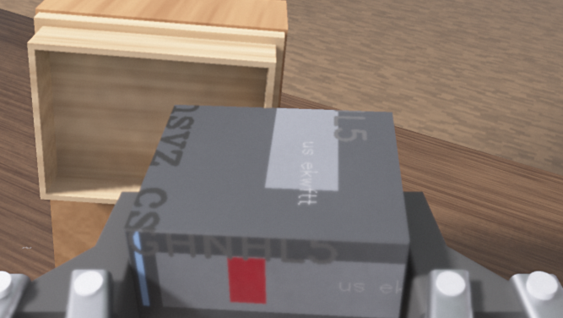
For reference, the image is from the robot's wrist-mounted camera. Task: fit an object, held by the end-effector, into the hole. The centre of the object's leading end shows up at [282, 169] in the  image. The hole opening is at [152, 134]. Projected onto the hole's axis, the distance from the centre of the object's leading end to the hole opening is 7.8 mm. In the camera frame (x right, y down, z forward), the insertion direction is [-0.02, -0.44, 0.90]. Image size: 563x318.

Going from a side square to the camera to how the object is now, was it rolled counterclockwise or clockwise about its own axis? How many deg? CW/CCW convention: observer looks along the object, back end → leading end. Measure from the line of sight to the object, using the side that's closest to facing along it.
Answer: Counterclockwise, 6 deg
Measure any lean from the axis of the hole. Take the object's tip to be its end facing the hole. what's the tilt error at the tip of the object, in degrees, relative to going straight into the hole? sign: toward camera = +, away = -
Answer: +6°
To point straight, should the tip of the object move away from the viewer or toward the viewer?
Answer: away
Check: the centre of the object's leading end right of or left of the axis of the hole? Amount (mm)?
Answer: Right, 31.6 mm
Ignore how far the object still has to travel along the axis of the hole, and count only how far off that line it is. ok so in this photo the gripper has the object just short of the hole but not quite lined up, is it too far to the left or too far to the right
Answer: too far to the right
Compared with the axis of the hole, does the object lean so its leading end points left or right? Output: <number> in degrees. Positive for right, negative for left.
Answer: 4
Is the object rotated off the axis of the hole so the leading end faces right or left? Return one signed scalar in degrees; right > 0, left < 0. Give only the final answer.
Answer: 4
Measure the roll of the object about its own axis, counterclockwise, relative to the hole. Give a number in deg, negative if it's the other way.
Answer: 5
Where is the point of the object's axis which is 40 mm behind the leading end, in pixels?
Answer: [266, 304]
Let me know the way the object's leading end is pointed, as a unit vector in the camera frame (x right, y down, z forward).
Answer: [0.07, -0.51, 0.86]
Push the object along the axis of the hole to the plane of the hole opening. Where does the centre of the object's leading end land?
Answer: [282, 152]
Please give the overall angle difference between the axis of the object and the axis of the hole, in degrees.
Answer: 7 deg
